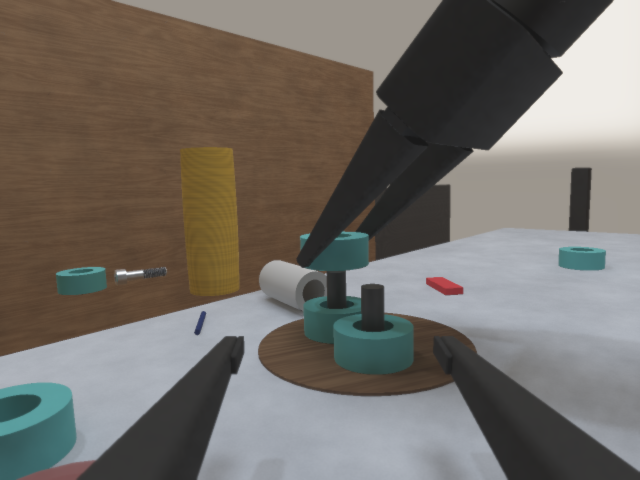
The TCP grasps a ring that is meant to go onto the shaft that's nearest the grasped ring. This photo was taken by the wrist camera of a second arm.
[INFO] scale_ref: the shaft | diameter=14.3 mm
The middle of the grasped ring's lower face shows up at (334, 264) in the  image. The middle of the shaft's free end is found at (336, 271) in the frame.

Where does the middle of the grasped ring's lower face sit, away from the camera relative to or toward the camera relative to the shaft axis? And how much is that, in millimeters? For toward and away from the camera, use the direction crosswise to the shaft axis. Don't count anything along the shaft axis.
Can't tell exactly from this view: somewhere between 6.0 mm toward and 9.0 mm away. A closer look or another angle would help.
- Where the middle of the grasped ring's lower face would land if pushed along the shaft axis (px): (334, 270)
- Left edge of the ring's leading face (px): (301, 265)
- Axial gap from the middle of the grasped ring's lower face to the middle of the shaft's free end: 4.5 mm
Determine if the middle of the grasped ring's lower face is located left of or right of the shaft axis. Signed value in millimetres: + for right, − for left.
-0.9
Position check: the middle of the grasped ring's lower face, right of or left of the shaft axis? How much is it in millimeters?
Left, 0.9 mm
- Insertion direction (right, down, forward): [0.03, 0.99, 0.13]
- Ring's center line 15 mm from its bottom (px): (334, 244)
